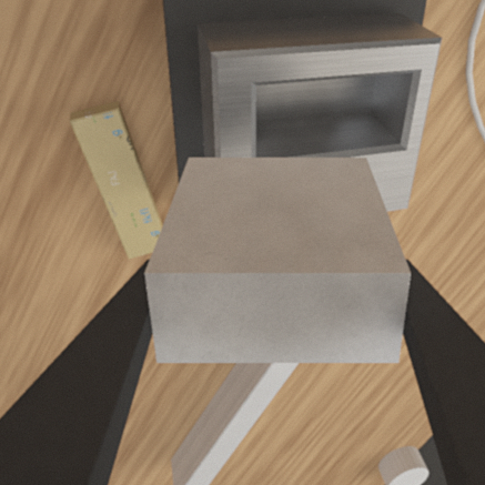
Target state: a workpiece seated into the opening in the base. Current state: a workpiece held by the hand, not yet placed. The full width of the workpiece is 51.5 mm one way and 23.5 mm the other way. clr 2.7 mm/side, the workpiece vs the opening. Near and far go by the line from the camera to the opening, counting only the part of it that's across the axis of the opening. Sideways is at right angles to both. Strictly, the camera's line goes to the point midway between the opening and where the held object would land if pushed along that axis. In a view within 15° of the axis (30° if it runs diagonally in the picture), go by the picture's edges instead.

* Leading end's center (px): [277, 193]
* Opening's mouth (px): [336, 119]
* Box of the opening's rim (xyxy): [256, 74, 415, 164]
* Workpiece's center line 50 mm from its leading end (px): [277, 309]
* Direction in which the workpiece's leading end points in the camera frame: [0.00, -0.41, 0.91]
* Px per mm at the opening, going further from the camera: 2.4

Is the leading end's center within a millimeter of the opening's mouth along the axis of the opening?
No
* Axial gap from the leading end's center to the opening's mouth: 27.5 mm
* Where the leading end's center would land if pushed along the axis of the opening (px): [256, 148]
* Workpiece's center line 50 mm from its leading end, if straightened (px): [338, 323]

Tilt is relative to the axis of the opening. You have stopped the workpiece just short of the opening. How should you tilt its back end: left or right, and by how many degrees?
Right, 10°

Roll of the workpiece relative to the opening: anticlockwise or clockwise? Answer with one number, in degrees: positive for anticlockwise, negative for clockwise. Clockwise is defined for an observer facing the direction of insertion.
1

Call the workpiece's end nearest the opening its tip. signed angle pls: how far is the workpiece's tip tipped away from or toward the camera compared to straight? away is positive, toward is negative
+14°

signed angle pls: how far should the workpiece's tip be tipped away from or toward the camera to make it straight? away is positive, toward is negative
-14°
